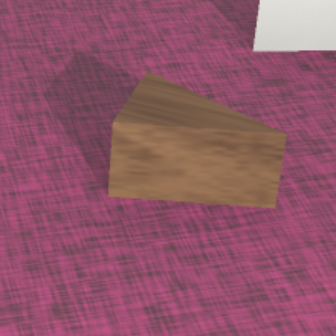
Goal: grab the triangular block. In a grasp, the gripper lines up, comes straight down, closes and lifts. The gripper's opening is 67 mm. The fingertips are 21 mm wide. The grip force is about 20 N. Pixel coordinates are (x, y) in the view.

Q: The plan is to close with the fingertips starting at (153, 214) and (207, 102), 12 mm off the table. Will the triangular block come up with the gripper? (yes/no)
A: yes
